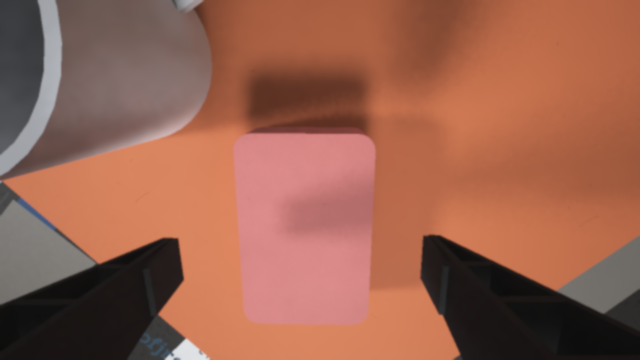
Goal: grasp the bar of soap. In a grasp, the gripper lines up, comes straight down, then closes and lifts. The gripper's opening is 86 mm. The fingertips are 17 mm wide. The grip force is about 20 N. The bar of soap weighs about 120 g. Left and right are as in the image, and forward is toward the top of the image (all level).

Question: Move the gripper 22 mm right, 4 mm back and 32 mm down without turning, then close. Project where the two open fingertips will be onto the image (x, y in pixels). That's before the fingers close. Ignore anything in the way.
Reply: [260, 234] and [449, 232]

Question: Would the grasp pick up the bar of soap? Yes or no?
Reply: No

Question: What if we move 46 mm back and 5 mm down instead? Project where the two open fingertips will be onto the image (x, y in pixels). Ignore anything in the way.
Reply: [198, 354] and [409, 353]

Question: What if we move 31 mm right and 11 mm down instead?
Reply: [271, 245] and [492, 243]

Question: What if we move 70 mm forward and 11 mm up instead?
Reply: [137, 48] and [453, 40]

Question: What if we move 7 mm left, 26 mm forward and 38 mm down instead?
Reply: [196, 166] and [386, 163]

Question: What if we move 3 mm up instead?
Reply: [178, 262] and [423, 260]

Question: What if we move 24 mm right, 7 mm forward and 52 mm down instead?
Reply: [271, 197] and [441, 195]

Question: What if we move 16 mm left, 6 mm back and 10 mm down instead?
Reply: [155, 260] and [371, 258]
